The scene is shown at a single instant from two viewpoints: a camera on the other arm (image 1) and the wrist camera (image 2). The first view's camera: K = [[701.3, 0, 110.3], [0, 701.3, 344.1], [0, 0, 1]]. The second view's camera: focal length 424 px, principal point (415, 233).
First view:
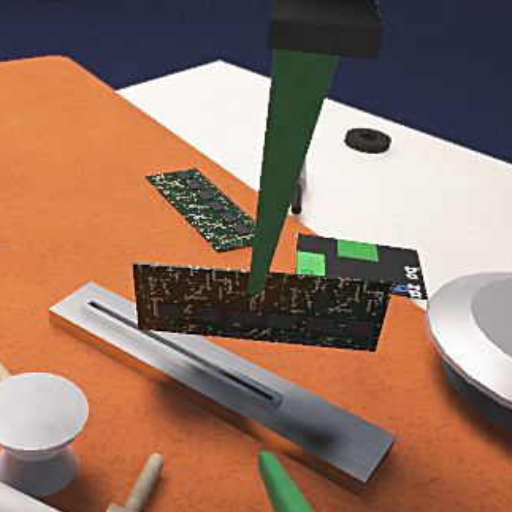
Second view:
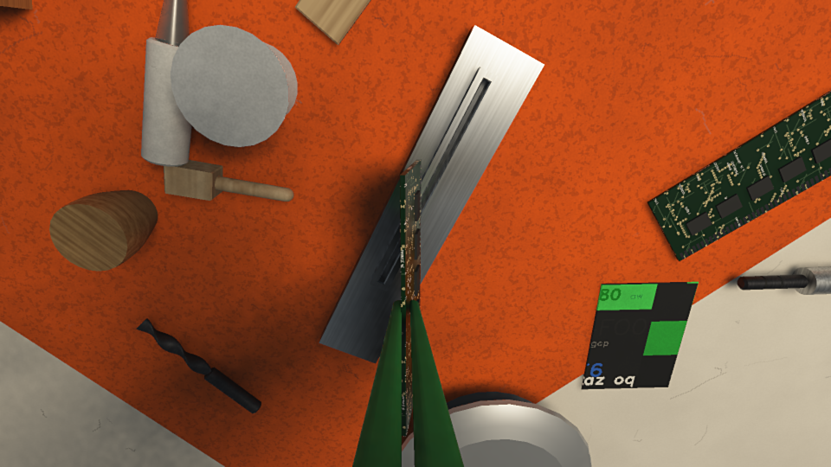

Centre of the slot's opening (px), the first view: (174, 346)
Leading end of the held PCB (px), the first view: (252, 339)
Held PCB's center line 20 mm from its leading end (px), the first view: (255, 303)
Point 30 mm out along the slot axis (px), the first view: (182, 288)
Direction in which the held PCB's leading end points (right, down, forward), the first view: [0.10, 0.66, 0.74]
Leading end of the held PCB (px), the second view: (418, 275)
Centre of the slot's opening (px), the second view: (429, 190)
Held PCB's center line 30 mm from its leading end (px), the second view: (406, 310)
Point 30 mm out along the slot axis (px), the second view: (434, 217)
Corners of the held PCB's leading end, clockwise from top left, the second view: (417, 165), (421, 165), (419, 370), (416, 369)
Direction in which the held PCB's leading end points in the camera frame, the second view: [0.14, -0.29, 0.95]
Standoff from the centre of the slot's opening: 15 mm
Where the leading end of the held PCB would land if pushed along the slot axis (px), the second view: (417, 259)
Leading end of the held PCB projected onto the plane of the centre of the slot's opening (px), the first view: (246, 366)
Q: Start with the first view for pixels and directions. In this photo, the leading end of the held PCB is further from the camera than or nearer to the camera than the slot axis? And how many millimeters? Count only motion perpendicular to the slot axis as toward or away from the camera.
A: Nearer, 5 mm
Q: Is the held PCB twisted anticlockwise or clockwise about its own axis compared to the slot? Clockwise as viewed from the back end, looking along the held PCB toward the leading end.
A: Anticlockwise
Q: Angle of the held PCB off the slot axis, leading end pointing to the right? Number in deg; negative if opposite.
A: +5.7
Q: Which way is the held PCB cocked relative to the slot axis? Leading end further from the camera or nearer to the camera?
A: Further
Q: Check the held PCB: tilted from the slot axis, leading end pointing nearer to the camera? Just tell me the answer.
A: No
